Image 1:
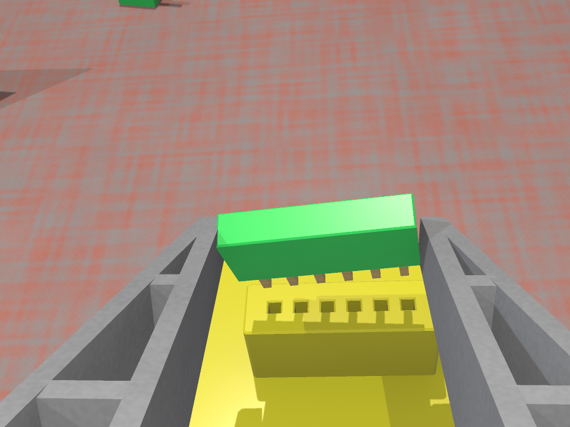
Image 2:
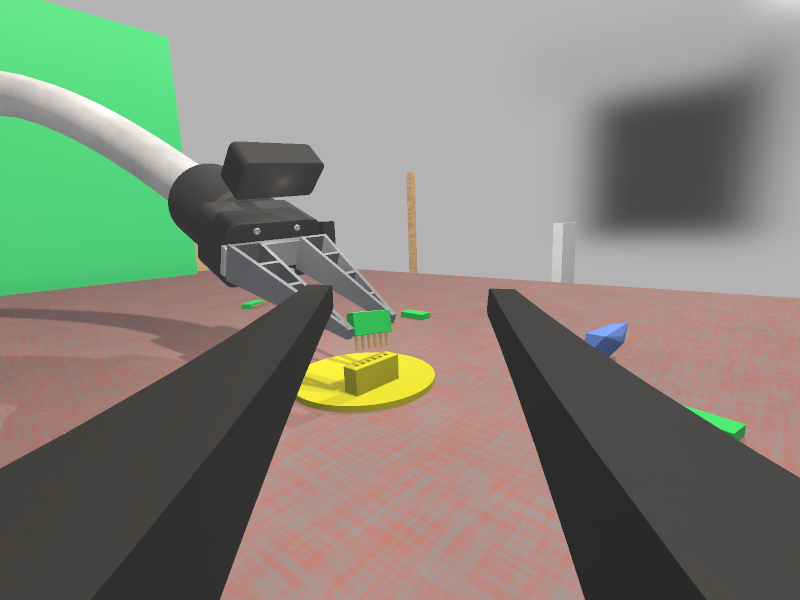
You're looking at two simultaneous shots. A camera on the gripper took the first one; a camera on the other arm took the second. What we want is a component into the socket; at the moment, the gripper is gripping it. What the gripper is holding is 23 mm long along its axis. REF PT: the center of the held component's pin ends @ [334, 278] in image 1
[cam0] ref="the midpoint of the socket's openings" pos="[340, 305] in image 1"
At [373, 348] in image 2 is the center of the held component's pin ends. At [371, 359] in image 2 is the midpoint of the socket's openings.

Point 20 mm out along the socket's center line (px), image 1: [337, 237]
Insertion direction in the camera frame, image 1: [0.08, 0.67, 0.74]
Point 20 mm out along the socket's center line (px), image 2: [370, 328]
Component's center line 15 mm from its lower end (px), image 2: [370, 324]
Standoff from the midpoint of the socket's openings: 7.5 mm
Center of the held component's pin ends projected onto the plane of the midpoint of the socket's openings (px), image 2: [373, 359]
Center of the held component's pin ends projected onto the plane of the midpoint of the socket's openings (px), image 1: [336, 301]
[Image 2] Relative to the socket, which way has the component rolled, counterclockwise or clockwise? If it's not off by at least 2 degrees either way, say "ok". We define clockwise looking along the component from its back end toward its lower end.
ok
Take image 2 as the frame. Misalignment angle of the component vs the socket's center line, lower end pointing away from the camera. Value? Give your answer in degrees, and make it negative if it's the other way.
-15
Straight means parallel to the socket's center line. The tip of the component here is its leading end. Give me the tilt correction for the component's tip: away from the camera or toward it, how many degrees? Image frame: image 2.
Away from the camera, 15°
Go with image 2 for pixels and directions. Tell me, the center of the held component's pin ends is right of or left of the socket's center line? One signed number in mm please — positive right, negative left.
1.2
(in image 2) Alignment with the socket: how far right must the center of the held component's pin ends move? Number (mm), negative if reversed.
-1.2
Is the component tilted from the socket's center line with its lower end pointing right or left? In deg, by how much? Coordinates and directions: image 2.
4 degrees right
